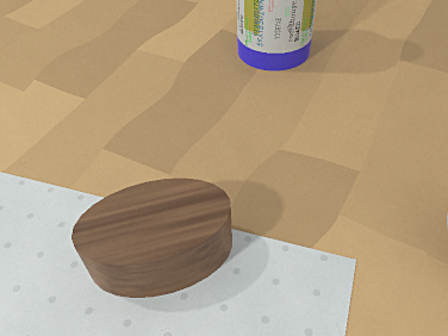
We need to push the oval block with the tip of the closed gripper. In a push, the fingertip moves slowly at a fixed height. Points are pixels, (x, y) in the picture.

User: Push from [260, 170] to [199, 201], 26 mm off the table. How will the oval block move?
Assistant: It slides along with almost no turn.
